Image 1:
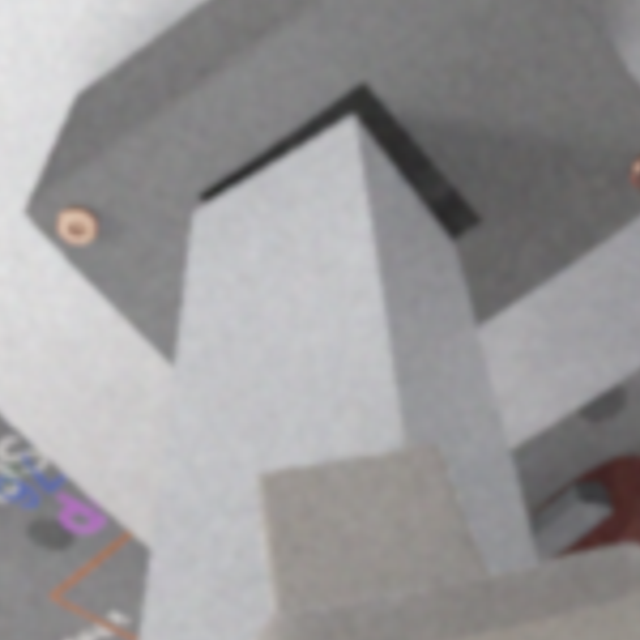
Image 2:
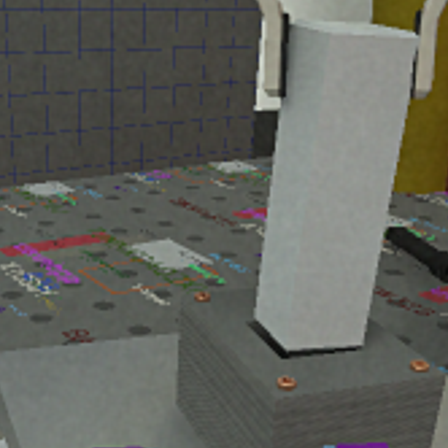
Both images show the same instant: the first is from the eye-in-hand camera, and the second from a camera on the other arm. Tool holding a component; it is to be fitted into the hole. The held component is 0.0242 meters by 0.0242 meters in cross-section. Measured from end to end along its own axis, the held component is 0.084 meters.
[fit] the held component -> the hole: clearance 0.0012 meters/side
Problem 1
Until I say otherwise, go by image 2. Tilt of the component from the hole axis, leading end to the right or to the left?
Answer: left
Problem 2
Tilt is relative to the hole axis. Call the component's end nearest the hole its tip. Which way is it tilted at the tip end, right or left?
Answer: left
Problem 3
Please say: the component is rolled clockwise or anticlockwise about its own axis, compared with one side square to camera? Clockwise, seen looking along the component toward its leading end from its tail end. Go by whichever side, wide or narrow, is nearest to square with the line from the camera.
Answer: anticlockwise
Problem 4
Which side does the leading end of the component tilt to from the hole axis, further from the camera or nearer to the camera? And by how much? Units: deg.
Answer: nearer, 1°
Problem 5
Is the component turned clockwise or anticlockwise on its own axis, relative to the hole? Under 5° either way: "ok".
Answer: ok
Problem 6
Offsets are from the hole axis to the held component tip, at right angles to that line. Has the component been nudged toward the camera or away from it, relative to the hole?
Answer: Toward it
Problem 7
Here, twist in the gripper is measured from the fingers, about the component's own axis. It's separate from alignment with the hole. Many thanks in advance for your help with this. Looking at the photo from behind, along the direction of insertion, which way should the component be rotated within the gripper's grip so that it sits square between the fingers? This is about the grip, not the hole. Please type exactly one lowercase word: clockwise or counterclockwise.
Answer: clockwise
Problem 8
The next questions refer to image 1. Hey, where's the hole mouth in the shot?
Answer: (342, 210)
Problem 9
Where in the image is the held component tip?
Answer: (325, 226)
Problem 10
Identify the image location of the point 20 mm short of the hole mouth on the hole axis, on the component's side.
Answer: (348, 293)
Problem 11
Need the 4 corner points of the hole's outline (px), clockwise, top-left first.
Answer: (197, 195), (364, 80), (483, 220), (320, 326)
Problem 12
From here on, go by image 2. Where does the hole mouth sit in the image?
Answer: (302, 335)
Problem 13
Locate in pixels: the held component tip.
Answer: (306, 334)
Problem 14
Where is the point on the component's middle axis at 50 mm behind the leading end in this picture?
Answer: (332, 163)
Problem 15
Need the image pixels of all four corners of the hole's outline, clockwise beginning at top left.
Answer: (244, 322), (321, 314), (363, 349), (281, 359)
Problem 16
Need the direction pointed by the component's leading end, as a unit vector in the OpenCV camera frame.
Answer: [-0.07, 0.88, 0.47]
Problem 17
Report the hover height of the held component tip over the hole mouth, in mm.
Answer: 1.6 mm
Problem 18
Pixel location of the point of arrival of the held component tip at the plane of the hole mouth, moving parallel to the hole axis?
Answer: (305, 339)
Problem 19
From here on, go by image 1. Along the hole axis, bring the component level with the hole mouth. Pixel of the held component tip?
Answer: (325, 220)
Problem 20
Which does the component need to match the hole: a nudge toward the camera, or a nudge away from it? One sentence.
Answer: It needs a nudge toward the camera.
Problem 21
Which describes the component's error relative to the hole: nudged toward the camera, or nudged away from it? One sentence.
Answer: It's nudged away from the camera.
